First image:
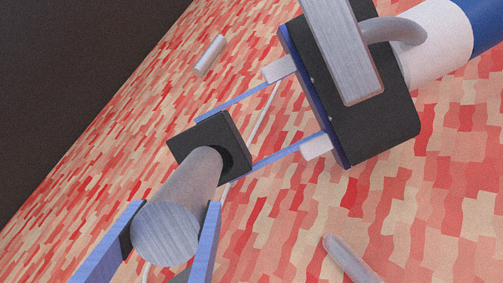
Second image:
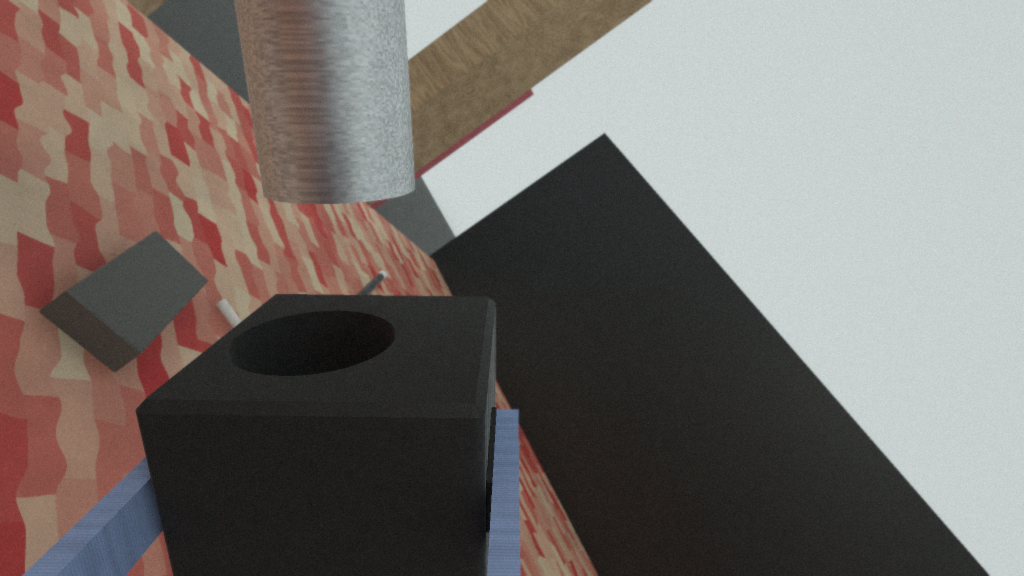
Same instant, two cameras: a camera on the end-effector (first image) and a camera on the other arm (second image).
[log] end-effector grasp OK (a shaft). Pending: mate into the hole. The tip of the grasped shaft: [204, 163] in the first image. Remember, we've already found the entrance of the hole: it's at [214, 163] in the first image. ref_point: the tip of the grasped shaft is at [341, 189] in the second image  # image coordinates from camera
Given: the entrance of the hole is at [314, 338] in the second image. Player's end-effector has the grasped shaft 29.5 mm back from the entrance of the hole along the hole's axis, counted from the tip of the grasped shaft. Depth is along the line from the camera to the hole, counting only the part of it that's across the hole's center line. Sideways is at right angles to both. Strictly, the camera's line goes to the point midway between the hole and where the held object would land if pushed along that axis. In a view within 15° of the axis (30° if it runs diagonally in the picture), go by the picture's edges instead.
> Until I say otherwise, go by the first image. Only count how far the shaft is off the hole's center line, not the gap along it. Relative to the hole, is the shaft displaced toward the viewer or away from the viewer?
Toward the viewer

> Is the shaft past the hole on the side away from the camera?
No

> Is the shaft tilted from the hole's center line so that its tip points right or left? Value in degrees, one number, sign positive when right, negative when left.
-1.3

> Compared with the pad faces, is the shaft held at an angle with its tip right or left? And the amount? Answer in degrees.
left, 1.5°

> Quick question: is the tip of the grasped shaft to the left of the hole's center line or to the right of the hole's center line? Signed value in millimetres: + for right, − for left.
-6

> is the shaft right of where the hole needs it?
no

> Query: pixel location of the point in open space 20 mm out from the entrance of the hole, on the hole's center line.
[211, 170]

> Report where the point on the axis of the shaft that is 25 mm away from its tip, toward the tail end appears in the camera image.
[199, 174]

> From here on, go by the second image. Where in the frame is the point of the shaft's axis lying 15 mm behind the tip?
[332, 101]

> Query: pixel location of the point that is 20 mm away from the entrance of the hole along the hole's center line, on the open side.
[304, 239]

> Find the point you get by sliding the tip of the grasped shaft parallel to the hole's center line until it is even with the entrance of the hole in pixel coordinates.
[354, 341]

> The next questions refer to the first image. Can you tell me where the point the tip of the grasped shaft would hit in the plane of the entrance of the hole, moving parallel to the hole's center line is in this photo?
[211, 154]

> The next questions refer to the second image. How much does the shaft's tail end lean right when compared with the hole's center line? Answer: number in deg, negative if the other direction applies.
-1.1
